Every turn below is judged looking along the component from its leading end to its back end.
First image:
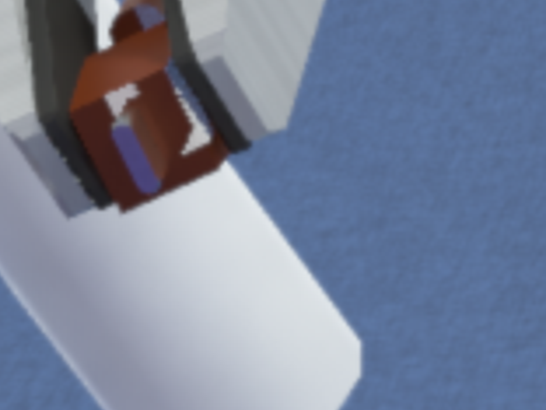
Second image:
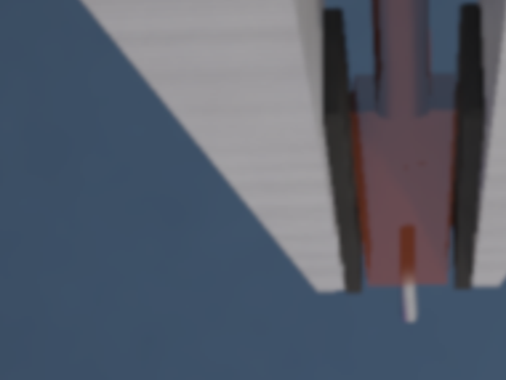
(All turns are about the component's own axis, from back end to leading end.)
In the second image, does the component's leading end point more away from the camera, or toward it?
Away
